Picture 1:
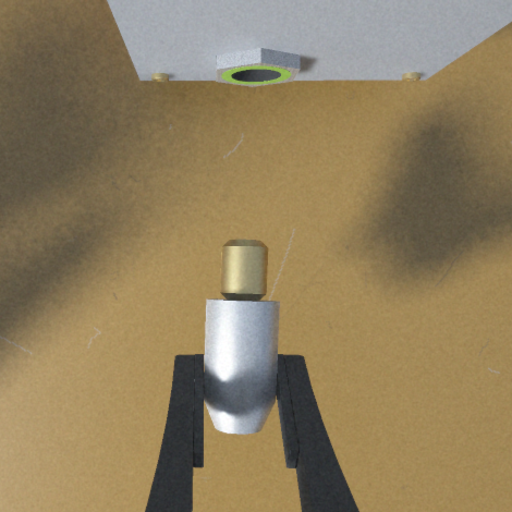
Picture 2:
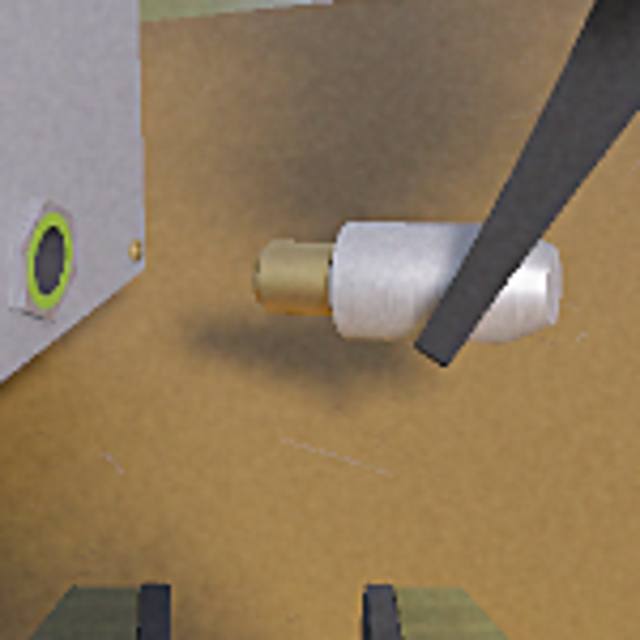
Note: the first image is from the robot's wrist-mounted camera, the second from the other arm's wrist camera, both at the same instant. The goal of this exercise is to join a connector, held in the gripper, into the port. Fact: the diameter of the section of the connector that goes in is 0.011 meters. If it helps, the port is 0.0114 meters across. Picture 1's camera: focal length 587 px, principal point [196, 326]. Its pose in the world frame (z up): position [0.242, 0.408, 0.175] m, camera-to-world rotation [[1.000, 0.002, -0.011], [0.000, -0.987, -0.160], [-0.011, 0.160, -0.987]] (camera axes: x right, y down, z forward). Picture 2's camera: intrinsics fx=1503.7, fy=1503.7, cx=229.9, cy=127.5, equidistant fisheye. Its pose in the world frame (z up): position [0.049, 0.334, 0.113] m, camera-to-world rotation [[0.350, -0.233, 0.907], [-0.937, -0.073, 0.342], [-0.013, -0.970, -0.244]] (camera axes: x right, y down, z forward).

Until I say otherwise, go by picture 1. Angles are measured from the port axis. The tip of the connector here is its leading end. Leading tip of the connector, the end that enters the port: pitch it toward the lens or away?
Toward the lens
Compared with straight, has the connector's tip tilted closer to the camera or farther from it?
Farther from the camera.
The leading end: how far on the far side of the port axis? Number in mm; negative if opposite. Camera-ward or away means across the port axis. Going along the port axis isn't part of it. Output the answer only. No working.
-2.4
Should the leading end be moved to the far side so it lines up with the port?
Yes
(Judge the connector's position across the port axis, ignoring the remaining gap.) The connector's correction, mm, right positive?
2.0 mm
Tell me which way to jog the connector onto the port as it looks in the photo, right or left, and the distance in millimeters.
Right, 2.0 millimeters
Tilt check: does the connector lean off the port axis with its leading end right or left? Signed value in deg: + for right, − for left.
1
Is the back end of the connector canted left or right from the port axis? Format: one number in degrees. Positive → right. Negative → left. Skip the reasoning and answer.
-1
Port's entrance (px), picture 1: [256, 75]
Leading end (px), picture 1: [245, 240]
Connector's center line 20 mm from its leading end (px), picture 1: [242, 325]
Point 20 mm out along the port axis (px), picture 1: [254, 165]
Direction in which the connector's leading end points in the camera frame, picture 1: [0.03, -1.00, -0.07]
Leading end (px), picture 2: [262, 277]
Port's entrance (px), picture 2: [50, 260]
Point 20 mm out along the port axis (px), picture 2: [163, 274]
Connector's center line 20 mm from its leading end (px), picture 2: [388, 281]
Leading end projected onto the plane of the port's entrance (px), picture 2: [43, 251]
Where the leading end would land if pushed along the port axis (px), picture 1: [247, 73]
